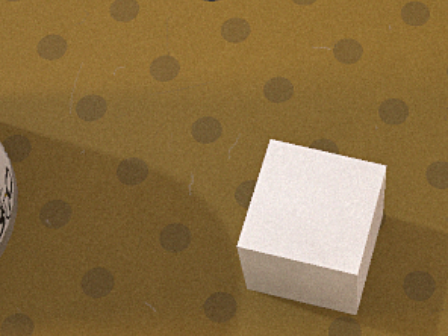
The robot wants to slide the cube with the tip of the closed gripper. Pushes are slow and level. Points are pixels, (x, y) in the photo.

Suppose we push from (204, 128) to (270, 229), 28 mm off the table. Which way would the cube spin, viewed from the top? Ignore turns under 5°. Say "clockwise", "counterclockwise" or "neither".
counterclockwise
